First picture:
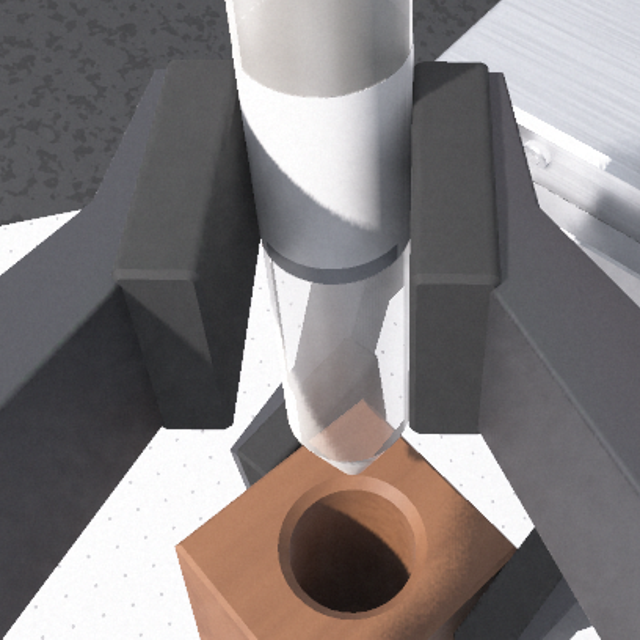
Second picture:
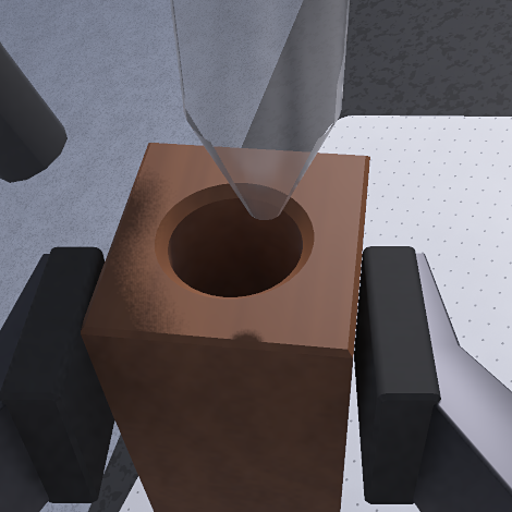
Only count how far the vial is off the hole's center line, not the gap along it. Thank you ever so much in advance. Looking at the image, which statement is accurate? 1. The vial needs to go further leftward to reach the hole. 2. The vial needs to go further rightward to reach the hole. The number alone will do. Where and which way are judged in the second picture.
1

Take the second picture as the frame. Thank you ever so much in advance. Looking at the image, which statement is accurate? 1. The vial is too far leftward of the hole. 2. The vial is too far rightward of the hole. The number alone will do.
2

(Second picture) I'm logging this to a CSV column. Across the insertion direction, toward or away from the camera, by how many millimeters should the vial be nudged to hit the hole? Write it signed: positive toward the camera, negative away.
-5.3

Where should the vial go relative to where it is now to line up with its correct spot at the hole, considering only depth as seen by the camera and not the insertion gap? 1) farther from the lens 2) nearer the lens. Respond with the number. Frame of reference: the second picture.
1

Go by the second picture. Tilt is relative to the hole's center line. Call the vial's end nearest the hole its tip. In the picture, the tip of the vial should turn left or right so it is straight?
right

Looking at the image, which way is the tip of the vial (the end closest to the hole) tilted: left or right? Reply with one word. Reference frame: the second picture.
left
